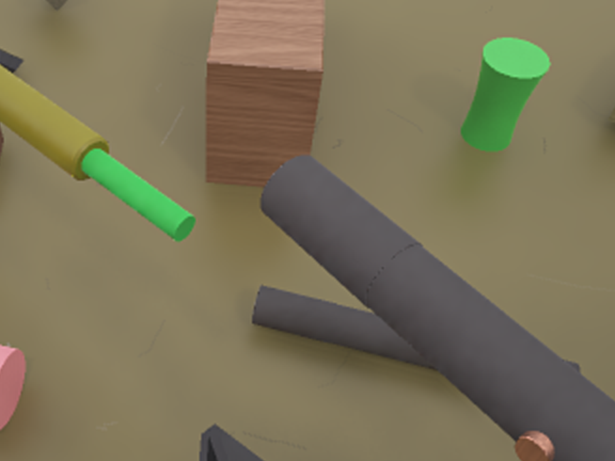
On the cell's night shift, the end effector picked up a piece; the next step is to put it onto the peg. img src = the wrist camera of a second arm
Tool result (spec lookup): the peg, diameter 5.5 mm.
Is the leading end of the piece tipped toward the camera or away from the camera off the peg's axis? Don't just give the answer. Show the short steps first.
If it were straight, the piece would be seen about 68° from end-on
It's seen about 60° from end-on
Its rear end leans 68 - 60 = 8° toward the camera, so its leading end points away from the camera
So: Away
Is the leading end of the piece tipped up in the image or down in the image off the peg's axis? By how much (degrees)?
7 degrees up
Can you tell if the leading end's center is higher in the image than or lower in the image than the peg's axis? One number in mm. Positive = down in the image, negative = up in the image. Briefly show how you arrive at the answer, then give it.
Leading end at (287, 185), peg at (184, 228)
Gap along the axis ≈ 12.0 mm
Pushed straight on, it lands at (234, 150)
Its miss has a component of 92.3 px up in the image
Scale that way ≈ 5.63 px/mm
Offset = 92.3 / 5.63 = 16.4 mm
So: -16.4
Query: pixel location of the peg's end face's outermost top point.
(193, 216)
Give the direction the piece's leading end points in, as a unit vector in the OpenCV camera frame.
[-0.60, -0.57, 0.56]
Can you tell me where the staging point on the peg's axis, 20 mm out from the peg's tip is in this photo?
(271, 292)
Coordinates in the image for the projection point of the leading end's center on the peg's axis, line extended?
(235, 266)
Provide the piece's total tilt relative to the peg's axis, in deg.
11
